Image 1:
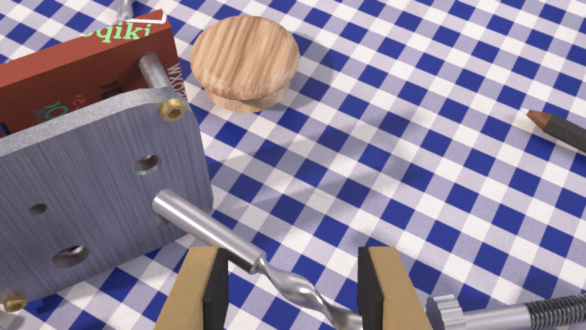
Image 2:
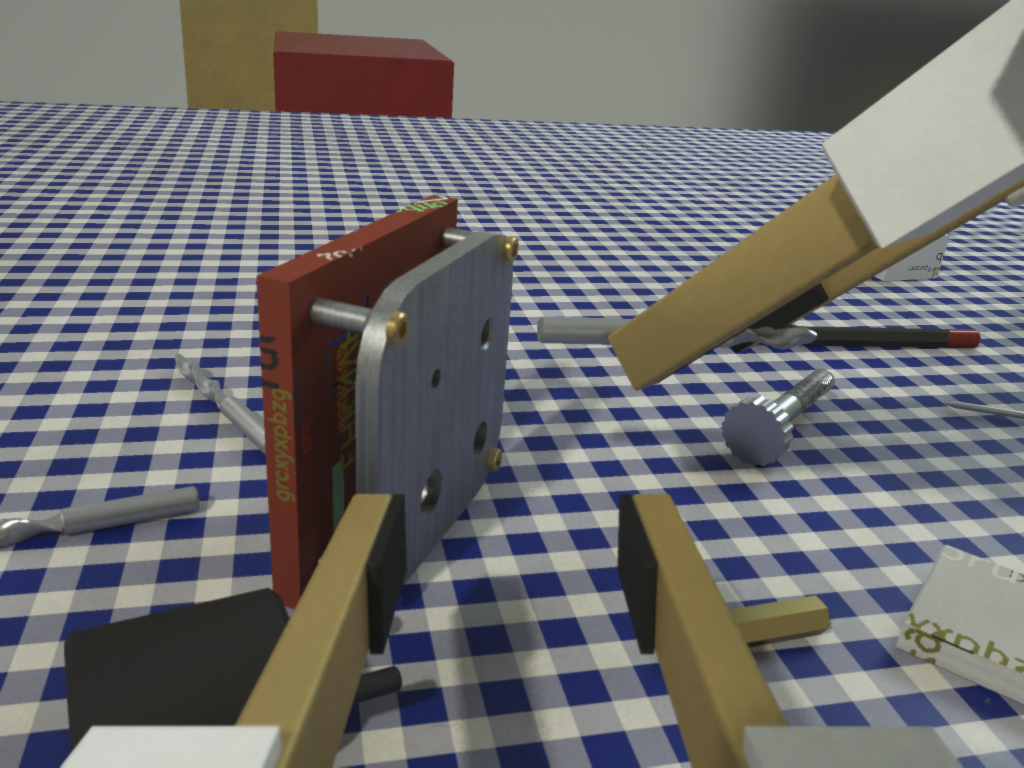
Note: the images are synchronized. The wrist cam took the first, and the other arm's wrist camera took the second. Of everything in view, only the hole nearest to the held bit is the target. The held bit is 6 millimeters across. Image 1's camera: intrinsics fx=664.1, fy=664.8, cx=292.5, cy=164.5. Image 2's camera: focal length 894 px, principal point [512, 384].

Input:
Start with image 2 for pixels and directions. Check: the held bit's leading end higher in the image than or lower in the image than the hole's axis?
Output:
higher

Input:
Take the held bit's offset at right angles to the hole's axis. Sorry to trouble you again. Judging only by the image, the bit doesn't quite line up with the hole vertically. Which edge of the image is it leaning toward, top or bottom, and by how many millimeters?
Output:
Top, 3.4 mm

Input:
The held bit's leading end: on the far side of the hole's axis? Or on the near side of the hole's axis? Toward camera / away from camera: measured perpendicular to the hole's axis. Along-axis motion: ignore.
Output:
near side

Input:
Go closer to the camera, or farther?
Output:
Farther.

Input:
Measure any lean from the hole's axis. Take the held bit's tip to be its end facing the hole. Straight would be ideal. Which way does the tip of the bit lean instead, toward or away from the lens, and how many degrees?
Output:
Toward the lens, 27°

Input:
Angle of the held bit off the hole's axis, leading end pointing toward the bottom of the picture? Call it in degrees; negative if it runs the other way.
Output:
10

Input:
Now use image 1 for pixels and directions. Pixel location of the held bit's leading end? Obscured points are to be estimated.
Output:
[159, 198]

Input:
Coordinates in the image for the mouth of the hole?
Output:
[147, 165]

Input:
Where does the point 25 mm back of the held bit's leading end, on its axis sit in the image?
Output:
[244, 254]

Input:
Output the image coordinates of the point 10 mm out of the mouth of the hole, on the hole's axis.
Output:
[161, 196]

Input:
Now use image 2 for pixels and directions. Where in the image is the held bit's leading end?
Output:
[538, 329]

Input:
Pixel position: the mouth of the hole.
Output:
[487, 334]

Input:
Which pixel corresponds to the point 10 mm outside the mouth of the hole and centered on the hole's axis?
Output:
[527, 342]

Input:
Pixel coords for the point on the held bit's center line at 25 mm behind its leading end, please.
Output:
[646, 332]

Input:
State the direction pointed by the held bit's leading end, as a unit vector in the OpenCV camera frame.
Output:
[-0.99, -0.02, -0.16]

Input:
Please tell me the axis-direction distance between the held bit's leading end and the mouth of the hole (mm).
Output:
12.7

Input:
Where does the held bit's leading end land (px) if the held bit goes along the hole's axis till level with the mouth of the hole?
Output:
[486, 318]

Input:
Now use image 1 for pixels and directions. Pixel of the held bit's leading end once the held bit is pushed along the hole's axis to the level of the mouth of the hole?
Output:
[140, 157]

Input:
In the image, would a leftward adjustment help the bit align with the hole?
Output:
No

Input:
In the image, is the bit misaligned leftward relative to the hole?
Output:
Yes
